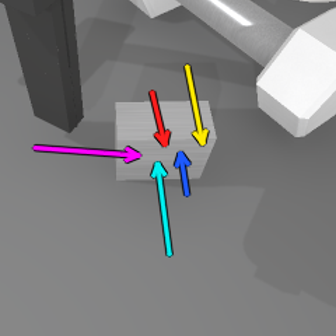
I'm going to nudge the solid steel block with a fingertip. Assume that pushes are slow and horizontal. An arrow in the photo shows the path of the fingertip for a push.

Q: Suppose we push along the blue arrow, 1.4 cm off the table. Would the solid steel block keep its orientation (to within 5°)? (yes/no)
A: no

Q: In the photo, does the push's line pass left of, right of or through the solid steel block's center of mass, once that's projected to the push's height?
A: Right of it

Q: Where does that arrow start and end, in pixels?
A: From (187, 194) to (180, 153)
